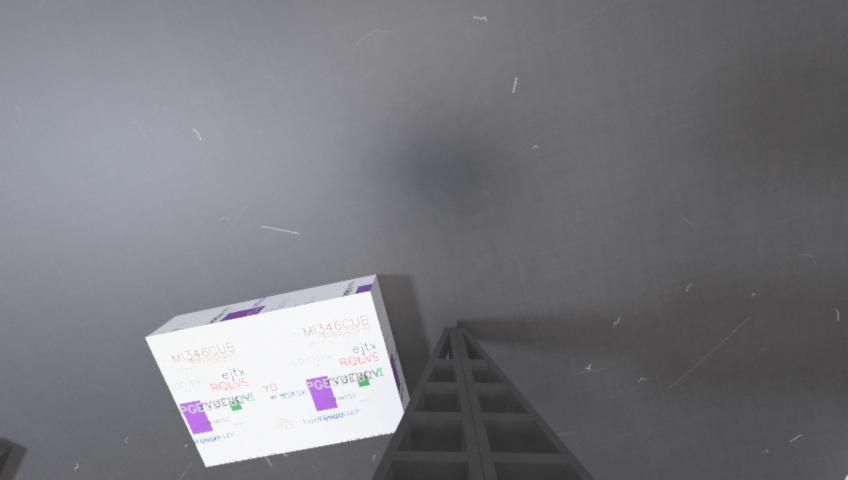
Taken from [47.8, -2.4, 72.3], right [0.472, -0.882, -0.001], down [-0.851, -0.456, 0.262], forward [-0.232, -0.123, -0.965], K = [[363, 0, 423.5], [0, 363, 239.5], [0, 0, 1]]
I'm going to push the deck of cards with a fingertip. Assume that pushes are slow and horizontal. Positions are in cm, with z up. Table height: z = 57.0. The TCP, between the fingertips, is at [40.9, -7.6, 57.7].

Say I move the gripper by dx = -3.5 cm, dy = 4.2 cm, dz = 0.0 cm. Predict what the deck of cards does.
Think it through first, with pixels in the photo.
The push goes from [454, 336] to [338, 358].
In the photo, it goes mostly left.
The center of mass is at [290, 371].
The push's line passes through the center of mass.
Pushing left, through the center of mass, slides it with almost no turn.
Answer: It slides along with almost no turn.

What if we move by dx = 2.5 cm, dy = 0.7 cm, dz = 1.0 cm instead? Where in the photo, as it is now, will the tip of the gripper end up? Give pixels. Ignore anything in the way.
[471, 294]
